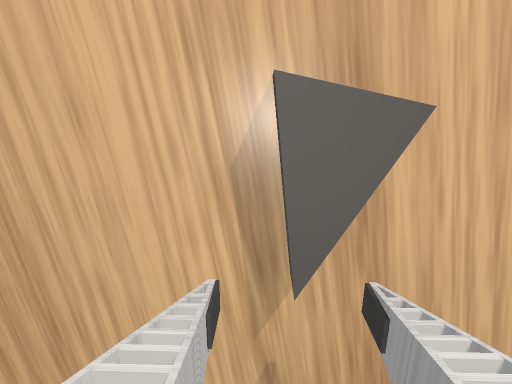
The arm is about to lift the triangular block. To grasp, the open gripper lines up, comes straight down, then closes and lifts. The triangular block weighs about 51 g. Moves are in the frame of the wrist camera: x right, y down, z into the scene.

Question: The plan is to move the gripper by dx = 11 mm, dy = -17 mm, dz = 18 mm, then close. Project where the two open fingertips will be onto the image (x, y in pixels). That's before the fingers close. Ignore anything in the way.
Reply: (251, 238) and (373, 240)

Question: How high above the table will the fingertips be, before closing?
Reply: 19 mm

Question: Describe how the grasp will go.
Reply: It's held firmly, and lifts cleanly.

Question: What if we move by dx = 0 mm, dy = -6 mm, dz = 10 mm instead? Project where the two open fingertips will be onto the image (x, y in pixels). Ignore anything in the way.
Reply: (223, 271) and (353, 273)

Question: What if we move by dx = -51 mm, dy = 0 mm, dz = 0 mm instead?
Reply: (74, 294) and (215, 297)

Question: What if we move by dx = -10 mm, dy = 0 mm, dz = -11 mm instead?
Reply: (183, 306) and (342, 310)

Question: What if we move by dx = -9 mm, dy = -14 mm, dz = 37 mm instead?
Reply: (210, 238) and (315, 240)

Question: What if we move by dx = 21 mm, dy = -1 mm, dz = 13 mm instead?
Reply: (277, 279) and (405, 281)
